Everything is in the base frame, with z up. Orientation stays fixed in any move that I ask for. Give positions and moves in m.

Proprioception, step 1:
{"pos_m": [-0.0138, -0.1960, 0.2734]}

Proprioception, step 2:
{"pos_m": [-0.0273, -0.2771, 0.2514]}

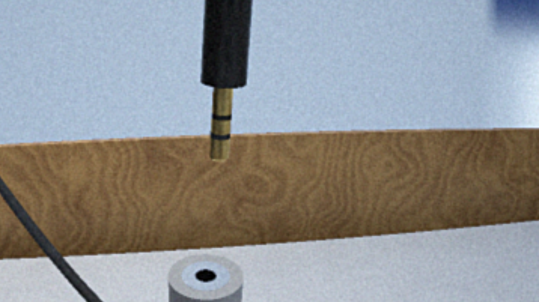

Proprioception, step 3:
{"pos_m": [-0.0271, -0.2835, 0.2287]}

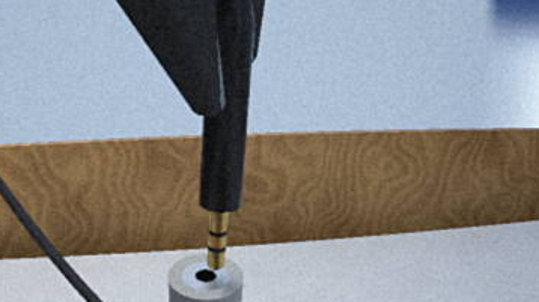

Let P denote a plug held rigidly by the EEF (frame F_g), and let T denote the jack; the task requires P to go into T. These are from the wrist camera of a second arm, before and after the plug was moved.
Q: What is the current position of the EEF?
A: [-0.0271, -0.2835, 0.2287]

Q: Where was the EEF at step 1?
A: [-0.0138, -0.1960, 0.2734]
